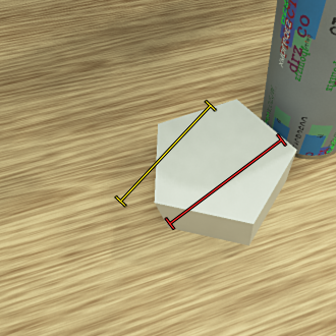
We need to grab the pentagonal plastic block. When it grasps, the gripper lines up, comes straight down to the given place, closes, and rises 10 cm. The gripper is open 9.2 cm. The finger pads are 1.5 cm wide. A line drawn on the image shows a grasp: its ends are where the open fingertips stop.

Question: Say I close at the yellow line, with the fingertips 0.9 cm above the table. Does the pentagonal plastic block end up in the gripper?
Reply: No
